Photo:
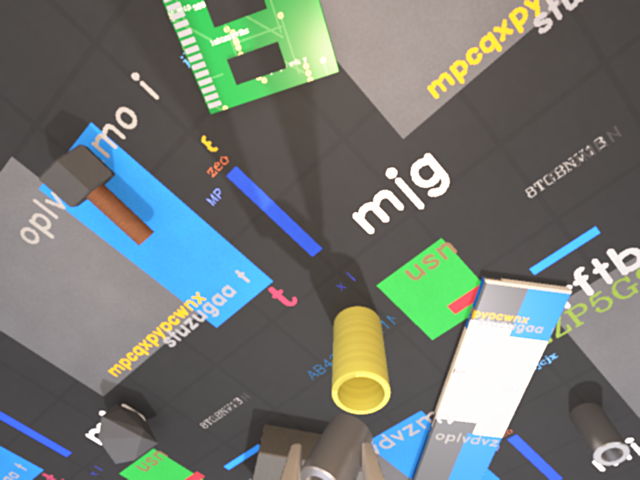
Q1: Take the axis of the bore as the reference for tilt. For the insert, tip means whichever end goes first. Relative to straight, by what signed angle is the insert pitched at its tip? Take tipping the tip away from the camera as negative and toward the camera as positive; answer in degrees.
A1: -6°
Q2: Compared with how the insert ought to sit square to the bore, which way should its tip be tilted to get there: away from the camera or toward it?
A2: Toward it
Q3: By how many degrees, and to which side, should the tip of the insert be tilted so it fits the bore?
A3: 24° to the left
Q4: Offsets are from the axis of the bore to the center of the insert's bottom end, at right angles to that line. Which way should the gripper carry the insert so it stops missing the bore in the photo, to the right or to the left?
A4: It should carry it to the right.
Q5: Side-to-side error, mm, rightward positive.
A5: -3.1 mm
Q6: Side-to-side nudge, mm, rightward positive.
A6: 3.1 mm
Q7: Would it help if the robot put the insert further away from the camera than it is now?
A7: No
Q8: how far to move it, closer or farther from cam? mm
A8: closer, 1.0 mm
